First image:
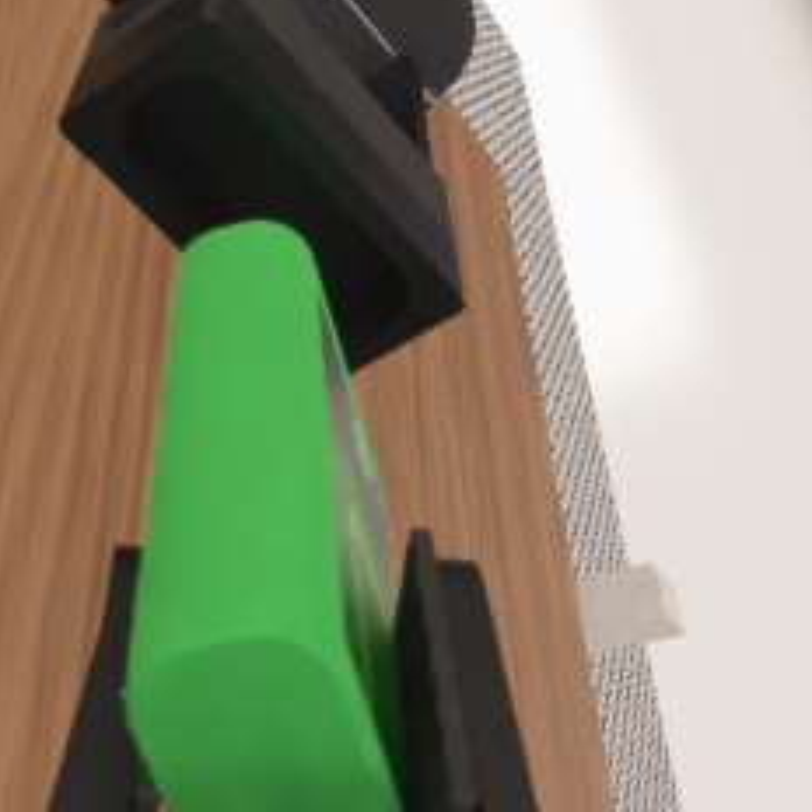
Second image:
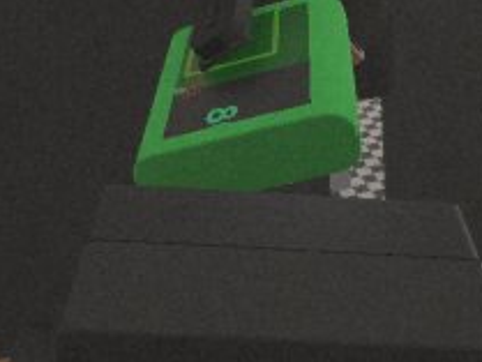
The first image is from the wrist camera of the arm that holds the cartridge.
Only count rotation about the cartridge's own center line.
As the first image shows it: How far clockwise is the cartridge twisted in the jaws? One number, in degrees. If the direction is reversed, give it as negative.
-20.6
